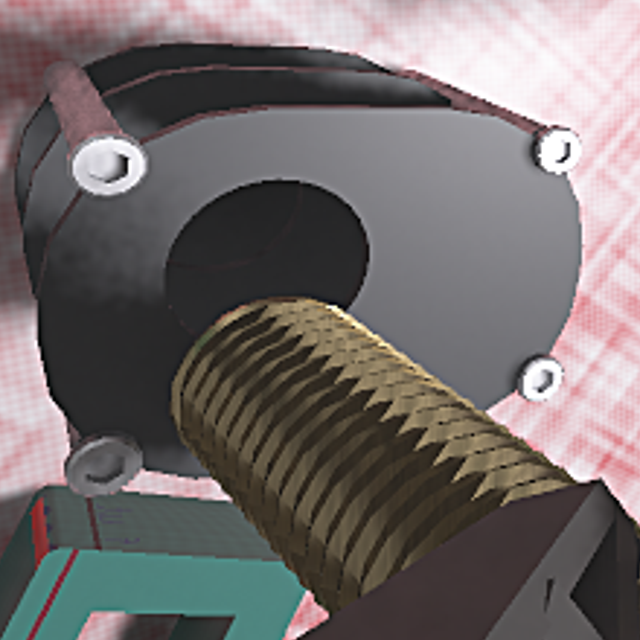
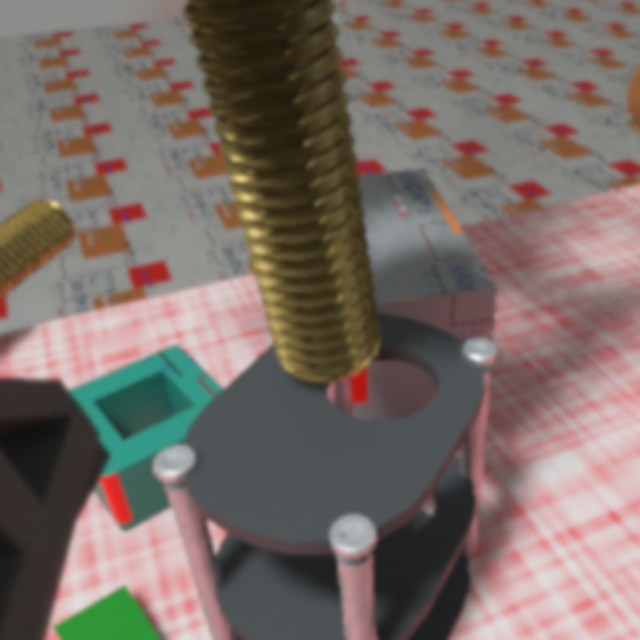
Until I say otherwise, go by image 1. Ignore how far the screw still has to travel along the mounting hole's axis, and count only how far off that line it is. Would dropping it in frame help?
No
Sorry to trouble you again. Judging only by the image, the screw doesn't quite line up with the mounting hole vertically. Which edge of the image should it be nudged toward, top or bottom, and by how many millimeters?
Top, 11.3 mm
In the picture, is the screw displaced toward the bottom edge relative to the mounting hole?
Yes
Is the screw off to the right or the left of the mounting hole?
It's off to the left.
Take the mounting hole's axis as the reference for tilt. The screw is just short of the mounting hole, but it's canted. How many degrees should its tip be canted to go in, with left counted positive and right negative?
-7.8°
